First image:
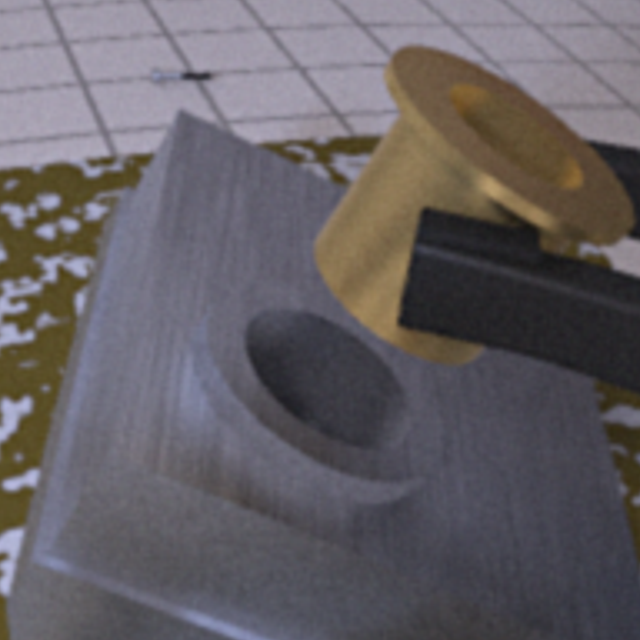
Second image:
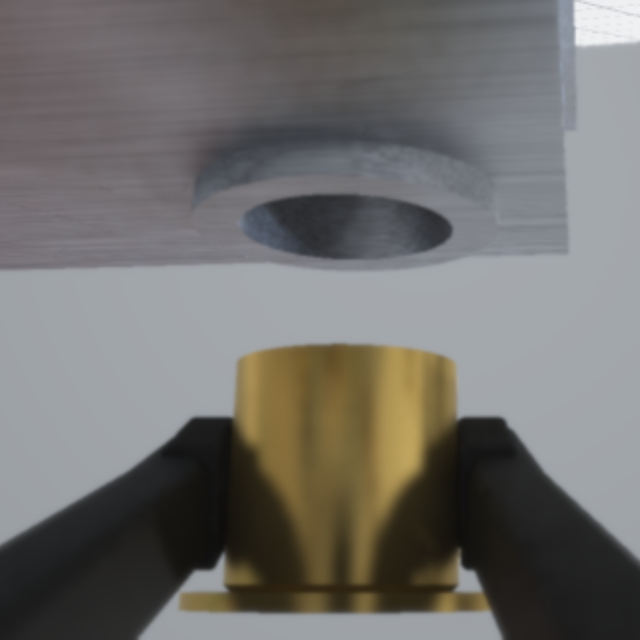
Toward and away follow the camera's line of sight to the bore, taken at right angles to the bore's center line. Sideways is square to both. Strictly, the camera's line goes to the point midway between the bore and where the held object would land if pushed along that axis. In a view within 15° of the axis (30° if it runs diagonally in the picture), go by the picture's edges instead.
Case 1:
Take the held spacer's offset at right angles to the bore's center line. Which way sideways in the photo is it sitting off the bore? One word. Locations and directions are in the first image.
right
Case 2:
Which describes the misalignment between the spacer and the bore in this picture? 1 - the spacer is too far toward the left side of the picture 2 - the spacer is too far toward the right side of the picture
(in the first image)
2
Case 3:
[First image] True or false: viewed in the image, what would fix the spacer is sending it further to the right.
False
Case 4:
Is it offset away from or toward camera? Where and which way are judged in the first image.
Toward
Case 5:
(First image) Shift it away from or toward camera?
Away
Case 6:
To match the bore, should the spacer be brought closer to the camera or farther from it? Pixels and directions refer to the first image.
Farther
